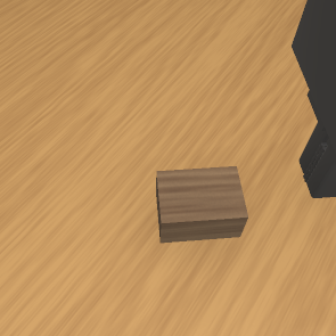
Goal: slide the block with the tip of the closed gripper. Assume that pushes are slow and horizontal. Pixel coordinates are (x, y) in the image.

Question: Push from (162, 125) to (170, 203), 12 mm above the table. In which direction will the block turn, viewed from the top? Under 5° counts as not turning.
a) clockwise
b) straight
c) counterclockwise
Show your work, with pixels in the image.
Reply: In the image, it goes mostly down.
The center of mass is at (198, 204).
The push's line passes left of the center of mass.
Pushing down, left of the center of mass, turns it counterclockwise.
Answer: c
